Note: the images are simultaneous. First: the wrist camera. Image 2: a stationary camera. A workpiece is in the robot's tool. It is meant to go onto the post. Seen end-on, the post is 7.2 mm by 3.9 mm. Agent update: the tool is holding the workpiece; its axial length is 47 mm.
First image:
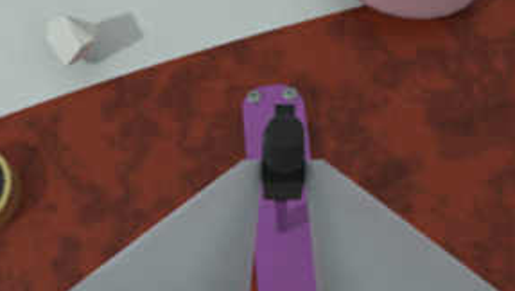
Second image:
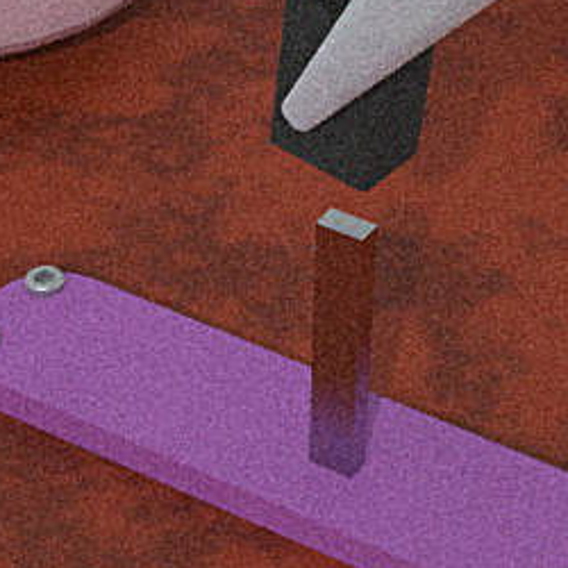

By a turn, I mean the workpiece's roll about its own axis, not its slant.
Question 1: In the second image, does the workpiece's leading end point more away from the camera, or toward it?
Away
